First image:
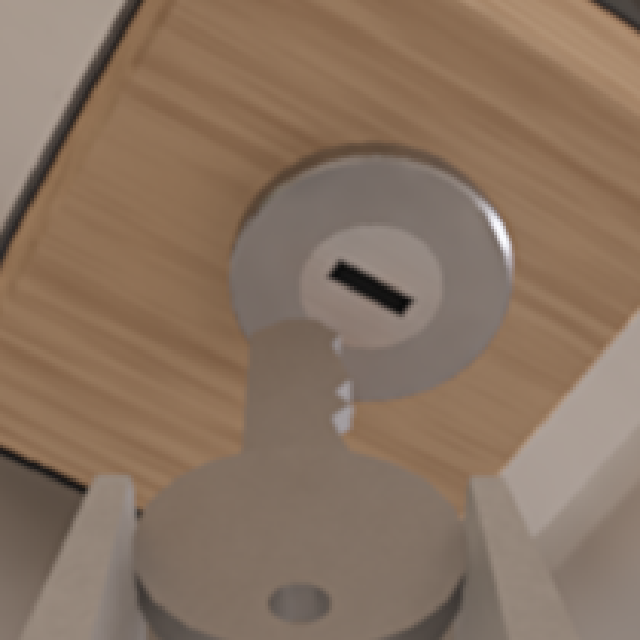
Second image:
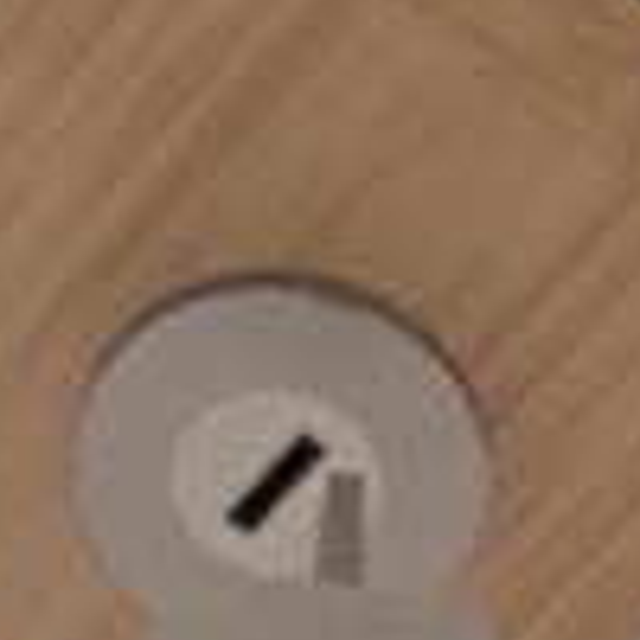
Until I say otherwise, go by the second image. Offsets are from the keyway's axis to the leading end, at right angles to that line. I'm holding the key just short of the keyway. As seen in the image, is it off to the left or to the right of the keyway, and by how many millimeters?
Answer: To the right, 4.4 mm
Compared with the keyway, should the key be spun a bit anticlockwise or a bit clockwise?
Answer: clockwise
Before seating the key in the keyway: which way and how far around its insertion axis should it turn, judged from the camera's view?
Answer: clockwise 31°
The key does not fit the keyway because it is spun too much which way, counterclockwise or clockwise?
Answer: counterclockwise
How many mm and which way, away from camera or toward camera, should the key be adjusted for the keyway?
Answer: 7.5 mm away from the camera.
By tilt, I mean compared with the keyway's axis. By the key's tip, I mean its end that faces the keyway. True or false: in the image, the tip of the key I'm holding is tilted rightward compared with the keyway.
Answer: False
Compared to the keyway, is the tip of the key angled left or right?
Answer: Left.
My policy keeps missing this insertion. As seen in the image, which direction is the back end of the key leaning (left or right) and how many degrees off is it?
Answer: Right, 4 degrees
